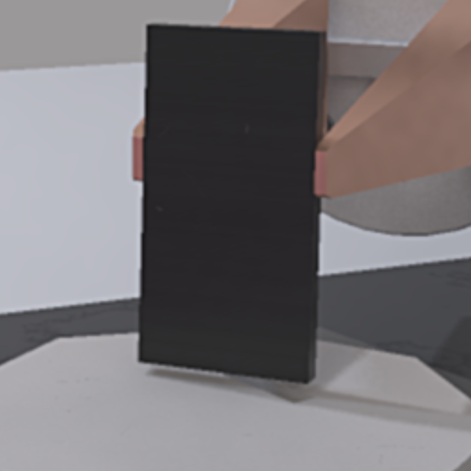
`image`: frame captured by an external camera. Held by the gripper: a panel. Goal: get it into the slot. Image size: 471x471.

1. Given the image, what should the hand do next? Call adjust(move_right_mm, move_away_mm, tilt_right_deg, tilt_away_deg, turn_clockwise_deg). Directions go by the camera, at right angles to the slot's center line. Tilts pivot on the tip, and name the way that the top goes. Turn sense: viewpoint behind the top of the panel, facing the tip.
adjust(3.1, 2.9, -1, -5, 32)
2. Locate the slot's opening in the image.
(243, 375)
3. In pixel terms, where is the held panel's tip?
(225, 370)
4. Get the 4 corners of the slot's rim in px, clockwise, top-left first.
(176, 355), (197, 350), (315, 397), (293, 403)
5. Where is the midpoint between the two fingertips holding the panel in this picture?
(227, 165)
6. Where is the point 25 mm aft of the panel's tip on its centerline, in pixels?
(229, 221)
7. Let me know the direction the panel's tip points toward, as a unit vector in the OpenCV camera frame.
[-0.02, 1.00, 0.06]
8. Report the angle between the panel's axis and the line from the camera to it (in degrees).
76
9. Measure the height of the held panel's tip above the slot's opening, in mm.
1.7
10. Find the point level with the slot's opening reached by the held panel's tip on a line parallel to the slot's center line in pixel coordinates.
(225, 380)
